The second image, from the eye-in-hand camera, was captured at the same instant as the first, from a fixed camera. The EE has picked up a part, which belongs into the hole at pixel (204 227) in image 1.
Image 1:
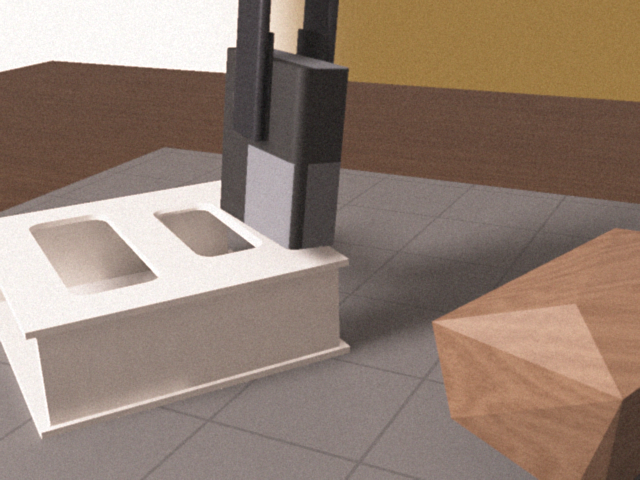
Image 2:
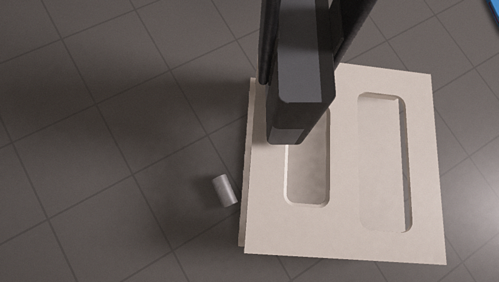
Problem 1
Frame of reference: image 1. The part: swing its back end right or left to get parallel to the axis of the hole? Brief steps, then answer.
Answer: Leading end at [274, 225]
50 mm back along its center line: [282, 99]
If it were straight, that would be at [268, 100]
The difference has a component of 14.1 px right
At about 2.64 px/mm, that's 14.1 / 2.64 = 5.3 mm
Its back end leans asin(5.3 / 50) = 6° that way, so its leading end points left
Answer: left
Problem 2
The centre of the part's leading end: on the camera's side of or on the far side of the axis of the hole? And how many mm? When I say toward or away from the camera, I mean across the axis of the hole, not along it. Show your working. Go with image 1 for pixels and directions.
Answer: Image 1: leading end at [274, 225], hole at [204, 227]
Image 2: leading end at [283, 96], hole at [307, 151]
Let g be the gap along the axis, d the offset away from image 1's camera, and s the offset to the right in image 1
s ≈ 28.2 mm
In image 1 it looks -1.1 mm out along the axis: 0.94 g + 0.34 d - 0.01 s = -1.1
In image 2 it looks 6.1 mm out along the axis: 0.37 g - 0.79 d - 0.49 s = 6.1
Solving: g = 7.1 mm, d = -21.9 mm
Answer: 21.9 mm to the camera's side
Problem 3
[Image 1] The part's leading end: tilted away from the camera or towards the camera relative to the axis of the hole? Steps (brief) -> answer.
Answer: If it were straight, the part would be seen about 70° from end-on
It's seen about 73° from end-on
Its back end leans 73 - 70 = 3° away from the camera, so its leading end points towards the camera
Answer: towards
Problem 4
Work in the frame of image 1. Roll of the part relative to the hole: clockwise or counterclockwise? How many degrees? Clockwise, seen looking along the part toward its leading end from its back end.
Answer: 4 deg counterclockwise
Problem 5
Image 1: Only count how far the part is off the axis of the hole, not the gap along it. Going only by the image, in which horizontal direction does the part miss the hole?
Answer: Rightward
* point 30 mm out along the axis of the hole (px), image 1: [199, 158]
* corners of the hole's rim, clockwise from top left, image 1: [154, 212], [204, 202], [261, 244], [204, 256]
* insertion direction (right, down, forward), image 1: [0.02, 0.93, 0.36]
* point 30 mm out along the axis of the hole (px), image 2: [326, 139]
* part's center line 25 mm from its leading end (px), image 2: [289, 77]
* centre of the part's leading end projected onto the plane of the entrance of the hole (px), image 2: [280, 100]
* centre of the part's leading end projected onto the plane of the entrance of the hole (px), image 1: [274, 241]
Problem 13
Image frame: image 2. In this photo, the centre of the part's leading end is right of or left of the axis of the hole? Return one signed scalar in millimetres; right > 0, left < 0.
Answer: -15.9
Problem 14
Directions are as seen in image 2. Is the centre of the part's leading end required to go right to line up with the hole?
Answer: yes
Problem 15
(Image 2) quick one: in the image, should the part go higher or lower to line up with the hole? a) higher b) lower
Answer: b
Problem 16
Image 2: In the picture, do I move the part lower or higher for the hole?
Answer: Move it lower in the picture.
